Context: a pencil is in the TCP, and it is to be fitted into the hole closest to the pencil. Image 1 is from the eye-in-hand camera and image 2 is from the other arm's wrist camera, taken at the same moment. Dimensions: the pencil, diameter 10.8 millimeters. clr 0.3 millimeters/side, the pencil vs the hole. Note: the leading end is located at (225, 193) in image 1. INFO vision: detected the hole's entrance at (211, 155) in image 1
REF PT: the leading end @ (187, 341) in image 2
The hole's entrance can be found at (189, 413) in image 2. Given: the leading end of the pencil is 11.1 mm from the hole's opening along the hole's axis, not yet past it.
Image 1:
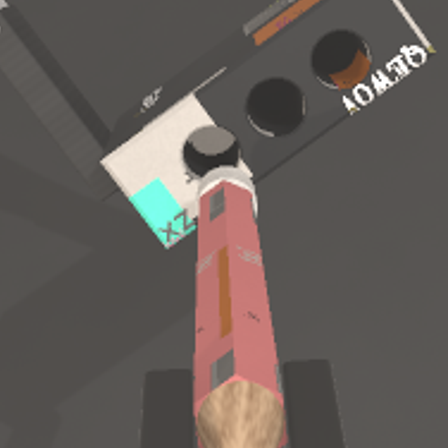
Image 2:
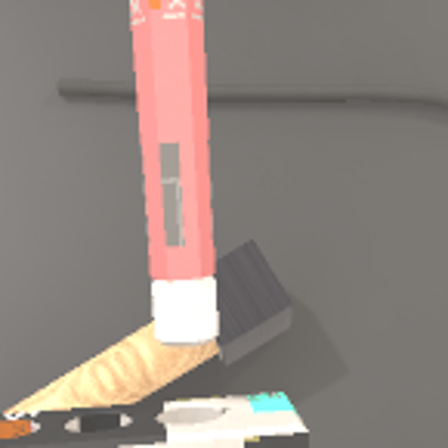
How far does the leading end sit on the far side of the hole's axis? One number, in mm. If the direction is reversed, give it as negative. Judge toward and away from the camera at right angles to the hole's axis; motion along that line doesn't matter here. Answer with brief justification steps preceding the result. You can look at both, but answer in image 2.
Image 2: leading end at (187, 341), hole at (189, 413)
Image 1: leading end at (225, 193), hole at (211, 155)
Let g be the gap along the axis, d the offset away from image 2's camera, and s the offset to the right in image 2
s ≈ 0.4 mm
In image 2 it looks 12.2 mm out along the axis: 0.96 g + 0.28 d = 12.2
In image 1 it looks 7.0 mm out along the axis: 0.22 g + 0.81 d + 0.54 s = 7.0
Solving: g = 11.1 mm, d = 5.3 mm
=> +5.3
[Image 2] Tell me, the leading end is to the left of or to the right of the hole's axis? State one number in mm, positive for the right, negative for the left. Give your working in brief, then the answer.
Leading end at (187, 341), hole at (189, 413)
Gap along the axis ≈ 11.1 mm
Pushed straight in, it lands at (190, 404)
Its miss has a component of 2.3 px to the right
Scale that way ≈ 5.75 px/mm
Offset = 2.3 / 5.75 = 0.4 mm
=> +0.4
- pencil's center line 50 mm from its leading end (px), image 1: (231, 282)
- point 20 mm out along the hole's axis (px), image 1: (211, 180)
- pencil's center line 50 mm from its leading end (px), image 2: (166, 6)
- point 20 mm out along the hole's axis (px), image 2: (181, 293)
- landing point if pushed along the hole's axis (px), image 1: (225, 179)
